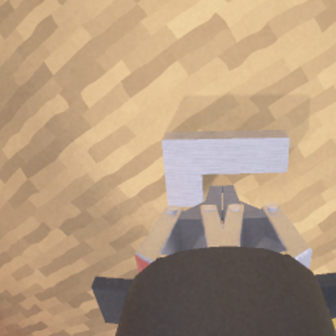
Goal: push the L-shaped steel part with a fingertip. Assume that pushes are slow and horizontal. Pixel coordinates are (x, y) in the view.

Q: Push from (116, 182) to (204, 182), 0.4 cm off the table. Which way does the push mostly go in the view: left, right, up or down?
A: right

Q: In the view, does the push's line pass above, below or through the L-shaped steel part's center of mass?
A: Below it

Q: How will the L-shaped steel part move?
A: It slides, and turns counterclockwise by about 15° (seen from above).
